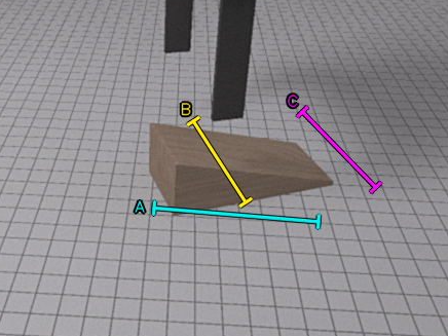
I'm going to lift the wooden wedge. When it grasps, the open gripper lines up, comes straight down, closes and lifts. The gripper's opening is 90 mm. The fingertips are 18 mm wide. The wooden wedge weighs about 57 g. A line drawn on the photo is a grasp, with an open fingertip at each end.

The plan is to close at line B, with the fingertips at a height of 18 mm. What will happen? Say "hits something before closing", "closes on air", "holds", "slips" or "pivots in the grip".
holds
